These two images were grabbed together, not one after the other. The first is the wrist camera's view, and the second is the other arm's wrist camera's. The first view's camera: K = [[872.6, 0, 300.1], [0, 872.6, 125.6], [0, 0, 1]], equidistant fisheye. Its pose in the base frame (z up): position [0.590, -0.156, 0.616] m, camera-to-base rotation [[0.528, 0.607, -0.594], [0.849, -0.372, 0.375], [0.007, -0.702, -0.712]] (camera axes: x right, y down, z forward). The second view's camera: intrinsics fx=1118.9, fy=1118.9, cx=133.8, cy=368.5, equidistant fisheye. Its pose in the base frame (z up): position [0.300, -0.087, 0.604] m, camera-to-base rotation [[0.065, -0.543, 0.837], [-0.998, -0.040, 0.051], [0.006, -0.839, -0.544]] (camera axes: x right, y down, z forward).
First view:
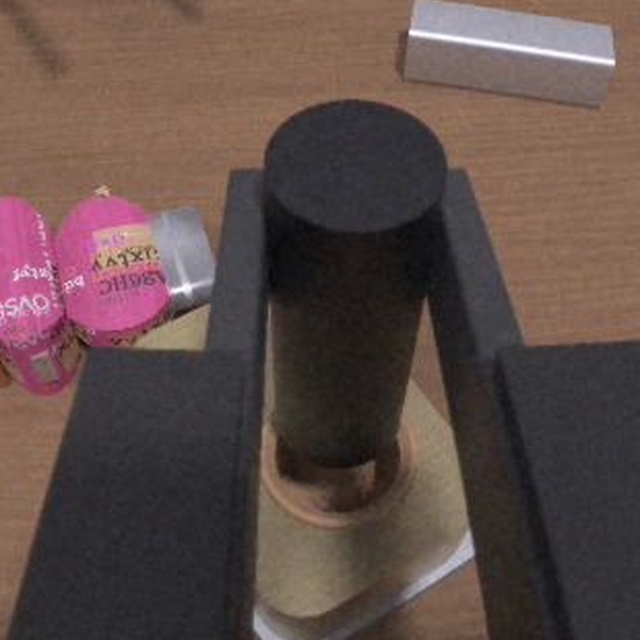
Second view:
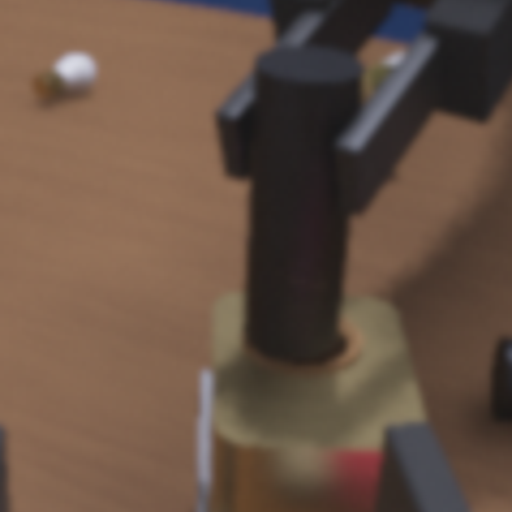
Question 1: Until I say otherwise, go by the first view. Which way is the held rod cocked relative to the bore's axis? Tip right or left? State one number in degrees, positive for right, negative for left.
1
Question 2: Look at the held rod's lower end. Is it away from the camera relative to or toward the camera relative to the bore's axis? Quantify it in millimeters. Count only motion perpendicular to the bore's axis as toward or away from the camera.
6.4 mm away
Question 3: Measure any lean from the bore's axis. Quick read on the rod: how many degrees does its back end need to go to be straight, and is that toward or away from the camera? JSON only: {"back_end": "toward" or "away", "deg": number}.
{"back_end": "toward", "deg": 2}
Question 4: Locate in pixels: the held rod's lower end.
(338, 412)
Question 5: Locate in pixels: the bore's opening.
(338, 451)
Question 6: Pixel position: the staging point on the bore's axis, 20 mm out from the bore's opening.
(343, 405)
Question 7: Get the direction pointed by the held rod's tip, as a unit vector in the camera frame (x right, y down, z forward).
[0.00, 0.73, 0.69]
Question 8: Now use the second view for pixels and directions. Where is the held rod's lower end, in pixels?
(290, 331)
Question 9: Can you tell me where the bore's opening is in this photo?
(301, 333)
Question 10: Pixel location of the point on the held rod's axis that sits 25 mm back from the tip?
(297, 240)
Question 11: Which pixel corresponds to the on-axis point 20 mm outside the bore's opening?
(308, 262)
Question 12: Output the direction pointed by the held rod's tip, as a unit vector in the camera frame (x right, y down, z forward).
[0.01, 0.82, 0.57]
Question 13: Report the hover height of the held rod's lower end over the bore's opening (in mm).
3.7
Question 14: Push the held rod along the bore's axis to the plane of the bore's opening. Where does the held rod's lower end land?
(289, 344)
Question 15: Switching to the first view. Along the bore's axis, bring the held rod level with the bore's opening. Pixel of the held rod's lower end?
(337, 420)
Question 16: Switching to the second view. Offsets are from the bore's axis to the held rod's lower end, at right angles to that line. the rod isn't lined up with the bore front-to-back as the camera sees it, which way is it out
forward, toward the camera
